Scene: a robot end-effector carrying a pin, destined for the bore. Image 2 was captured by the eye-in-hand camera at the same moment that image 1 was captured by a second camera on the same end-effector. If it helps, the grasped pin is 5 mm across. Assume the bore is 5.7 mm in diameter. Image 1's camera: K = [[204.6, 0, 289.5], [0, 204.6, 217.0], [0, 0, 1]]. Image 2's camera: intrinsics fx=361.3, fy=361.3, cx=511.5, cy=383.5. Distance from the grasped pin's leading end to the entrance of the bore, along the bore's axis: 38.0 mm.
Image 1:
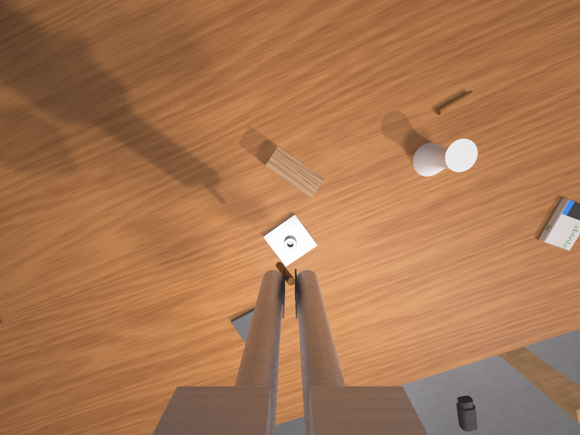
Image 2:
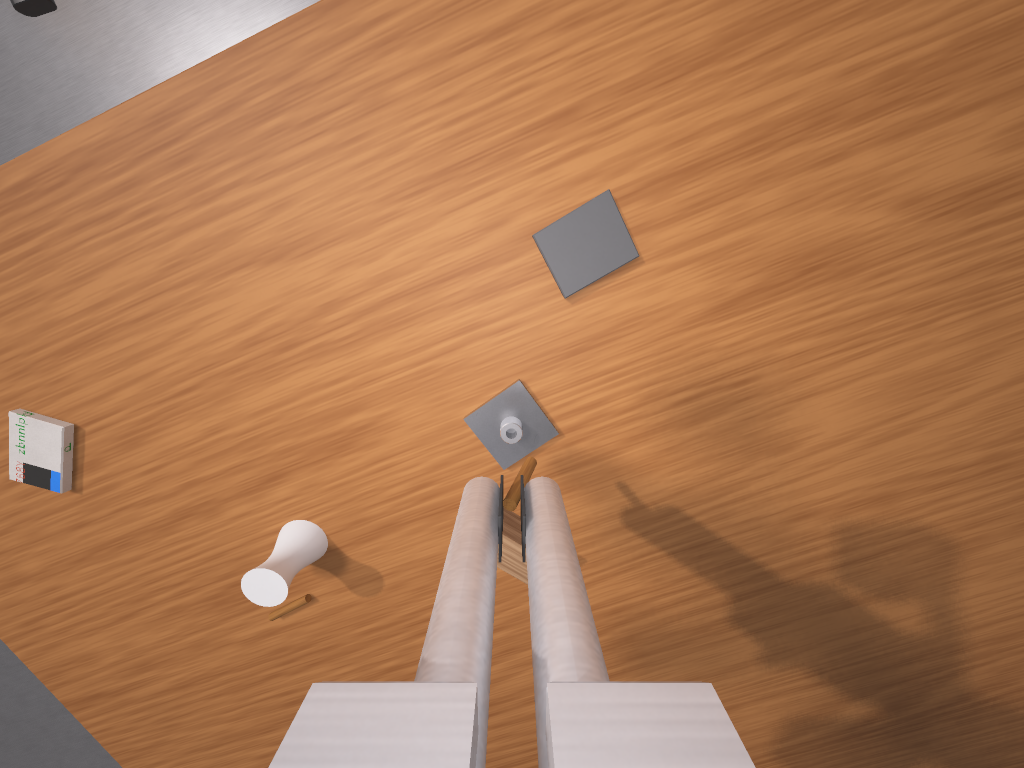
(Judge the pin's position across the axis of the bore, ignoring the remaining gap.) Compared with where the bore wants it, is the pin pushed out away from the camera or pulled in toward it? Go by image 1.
Pushed out
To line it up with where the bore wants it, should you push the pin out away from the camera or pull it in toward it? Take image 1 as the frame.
Pull in
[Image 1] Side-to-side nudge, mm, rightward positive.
8 mm
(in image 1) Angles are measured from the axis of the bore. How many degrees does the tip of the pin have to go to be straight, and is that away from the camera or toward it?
5.0°, toward the camera
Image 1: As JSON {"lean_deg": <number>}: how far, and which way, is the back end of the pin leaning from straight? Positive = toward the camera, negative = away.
{"lean_deg": 5.0}
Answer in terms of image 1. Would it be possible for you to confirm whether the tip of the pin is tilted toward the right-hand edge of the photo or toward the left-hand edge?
It is tilted toward the left-hand edge.
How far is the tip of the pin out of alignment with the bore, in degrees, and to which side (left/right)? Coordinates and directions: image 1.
17.0 degrees, left
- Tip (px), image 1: (279, 265)
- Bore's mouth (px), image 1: (290, 244)
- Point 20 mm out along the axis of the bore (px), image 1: (290, 252)
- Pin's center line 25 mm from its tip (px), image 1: (289, 278)
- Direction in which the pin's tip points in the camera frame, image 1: [-0.30, -0.11, 0.95]
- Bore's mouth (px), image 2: (511, 433)
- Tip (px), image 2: (531, 462)
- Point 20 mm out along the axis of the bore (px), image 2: (511, 450)
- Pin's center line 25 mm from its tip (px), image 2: (513, 498)
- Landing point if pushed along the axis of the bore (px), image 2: (527, 427)
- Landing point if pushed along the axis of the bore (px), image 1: (281, 247)
